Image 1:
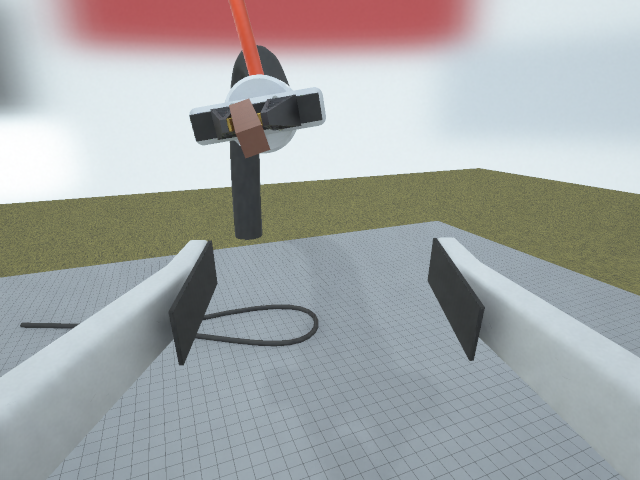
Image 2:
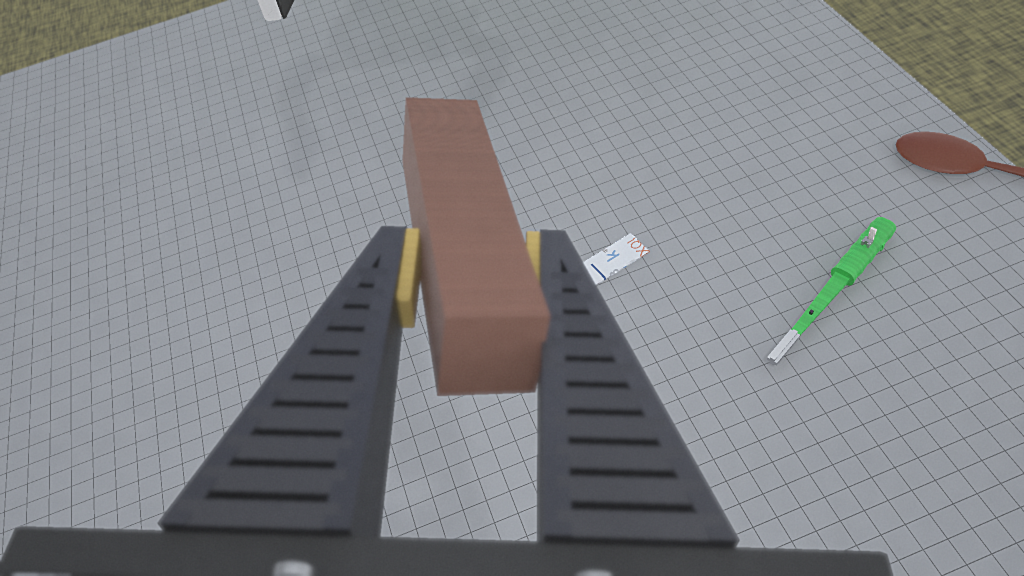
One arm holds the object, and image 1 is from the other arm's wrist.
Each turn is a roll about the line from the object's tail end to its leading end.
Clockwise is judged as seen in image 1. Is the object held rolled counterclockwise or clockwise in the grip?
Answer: counterclockwise

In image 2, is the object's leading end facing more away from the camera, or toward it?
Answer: away

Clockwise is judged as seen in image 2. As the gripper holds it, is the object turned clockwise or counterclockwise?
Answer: clockwise

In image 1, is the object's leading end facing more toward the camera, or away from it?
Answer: toward
